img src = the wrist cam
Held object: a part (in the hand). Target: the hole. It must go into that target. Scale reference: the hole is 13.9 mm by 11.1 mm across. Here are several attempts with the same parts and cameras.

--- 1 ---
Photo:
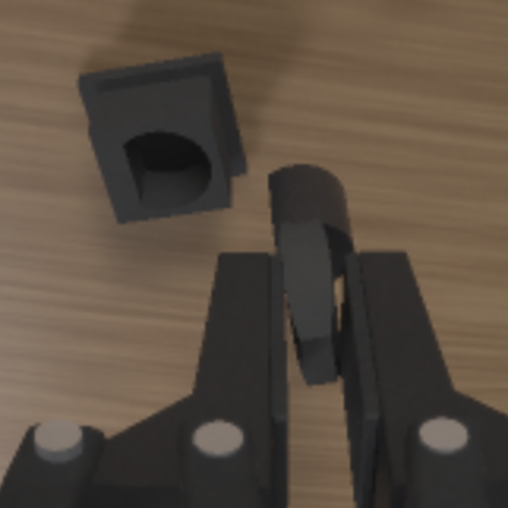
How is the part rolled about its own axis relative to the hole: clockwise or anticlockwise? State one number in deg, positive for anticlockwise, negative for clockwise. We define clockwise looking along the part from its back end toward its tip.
-2
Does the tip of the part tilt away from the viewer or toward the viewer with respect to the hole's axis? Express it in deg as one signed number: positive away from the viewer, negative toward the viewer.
-4

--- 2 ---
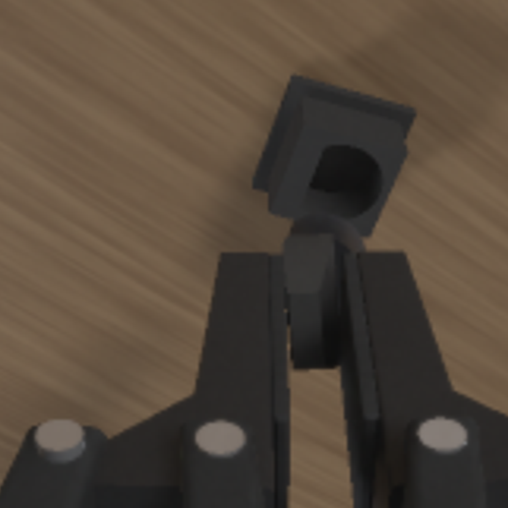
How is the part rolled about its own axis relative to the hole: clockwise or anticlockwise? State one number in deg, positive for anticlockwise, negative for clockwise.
24
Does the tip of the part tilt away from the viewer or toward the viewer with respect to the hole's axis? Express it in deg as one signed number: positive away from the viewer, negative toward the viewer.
19

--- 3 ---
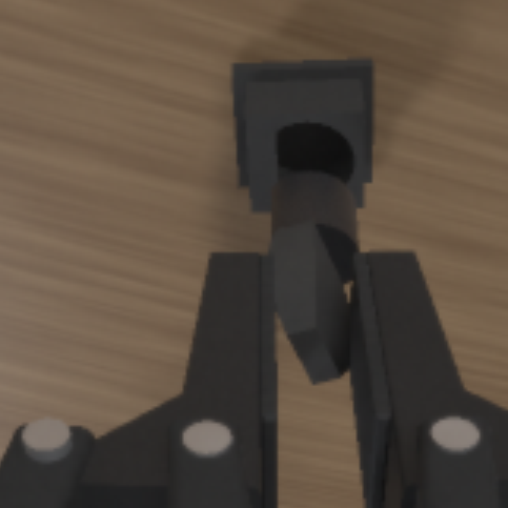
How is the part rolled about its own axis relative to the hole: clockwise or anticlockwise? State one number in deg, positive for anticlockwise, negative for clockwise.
18
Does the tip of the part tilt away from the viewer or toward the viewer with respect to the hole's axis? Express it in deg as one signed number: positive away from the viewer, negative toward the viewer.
-4

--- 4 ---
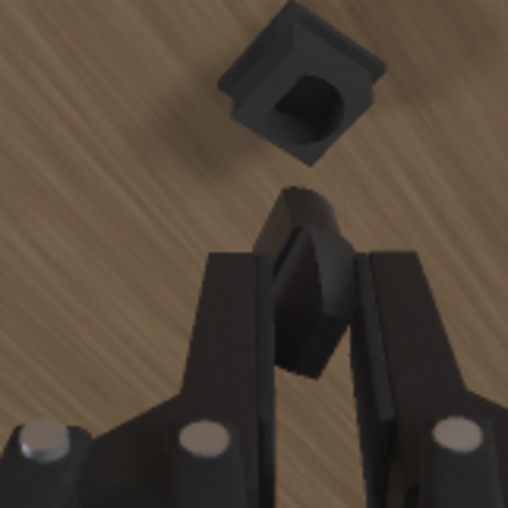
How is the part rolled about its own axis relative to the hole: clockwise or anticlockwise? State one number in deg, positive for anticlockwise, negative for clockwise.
13
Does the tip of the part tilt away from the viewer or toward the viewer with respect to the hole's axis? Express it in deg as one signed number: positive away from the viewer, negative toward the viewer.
9

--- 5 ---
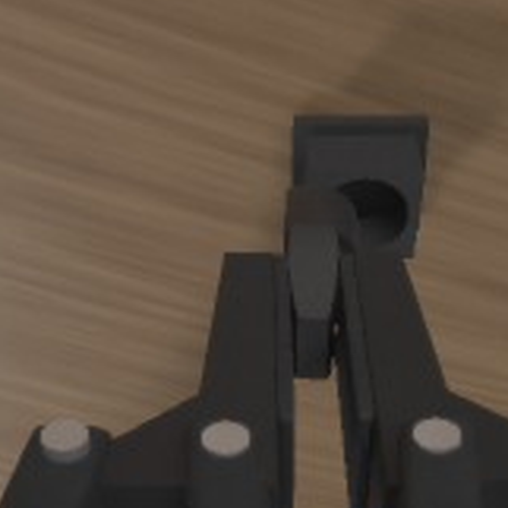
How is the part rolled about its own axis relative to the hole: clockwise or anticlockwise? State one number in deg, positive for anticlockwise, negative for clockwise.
0
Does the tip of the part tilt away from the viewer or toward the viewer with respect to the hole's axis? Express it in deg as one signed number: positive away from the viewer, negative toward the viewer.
6
